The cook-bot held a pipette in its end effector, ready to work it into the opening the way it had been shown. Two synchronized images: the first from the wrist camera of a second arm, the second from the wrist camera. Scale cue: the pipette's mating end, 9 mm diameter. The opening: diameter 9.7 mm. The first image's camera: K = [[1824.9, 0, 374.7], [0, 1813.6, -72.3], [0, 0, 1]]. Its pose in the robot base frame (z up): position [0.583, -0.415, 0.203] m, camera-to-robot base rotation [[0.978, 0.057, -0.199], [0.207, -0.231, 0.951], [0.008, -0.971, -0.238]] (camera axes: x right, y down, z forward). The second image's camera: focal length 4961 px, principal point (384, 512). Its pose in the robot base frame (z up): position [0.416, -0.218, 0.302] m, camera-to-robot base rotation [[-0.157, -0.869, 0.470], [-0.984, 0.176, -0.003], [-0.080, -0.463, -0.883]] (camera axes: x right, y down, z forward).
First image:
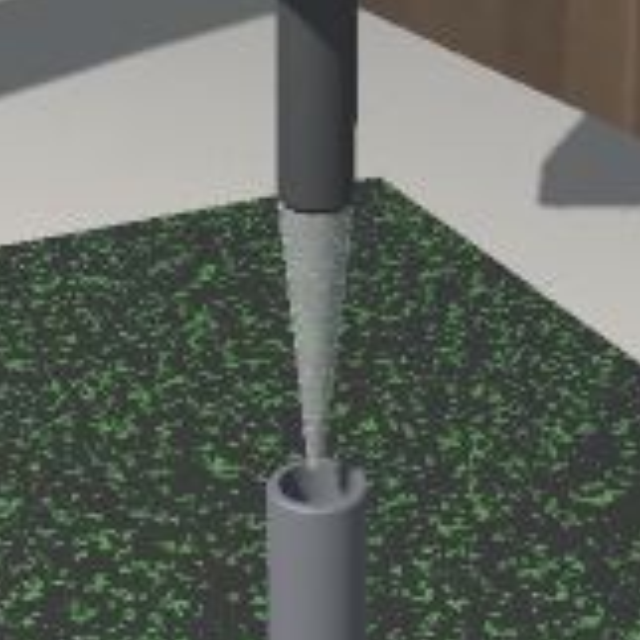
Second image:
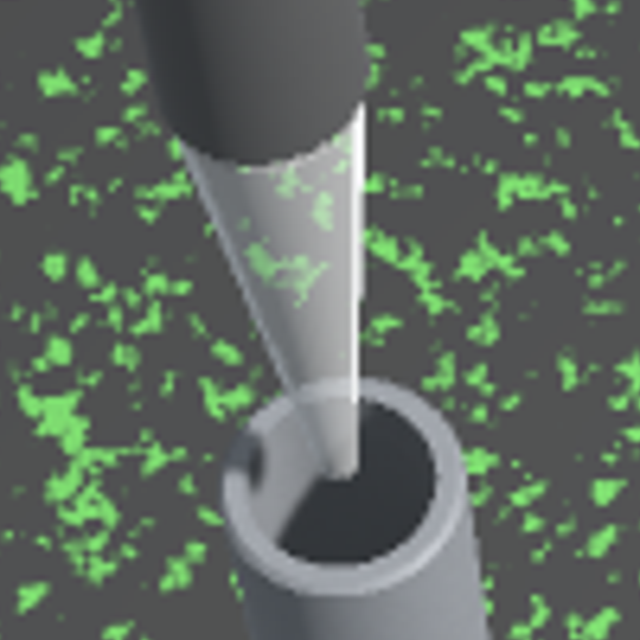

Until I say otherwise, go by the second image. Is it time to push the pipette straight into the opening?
Yes. It's lined up and straight, so guide it straight in.
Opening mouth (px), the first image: (317, 483)
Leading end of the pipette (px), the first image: (315, 466)
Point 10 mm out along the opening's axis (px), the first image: (317, 410)
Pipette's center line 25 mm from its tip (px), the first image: (316, 280)
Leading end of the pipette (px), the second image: (337, 463)
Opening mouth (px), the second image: (341, 481)
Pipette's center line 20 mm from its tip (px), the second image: (297, 260)
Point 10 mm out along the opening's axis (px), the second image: (322, 384)
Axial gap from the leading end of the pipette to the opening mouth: 2.3 mm
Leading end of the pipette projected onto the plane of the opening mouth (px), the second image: (341, 485)
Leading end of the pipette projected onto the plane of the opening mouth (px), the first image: (315, 482)
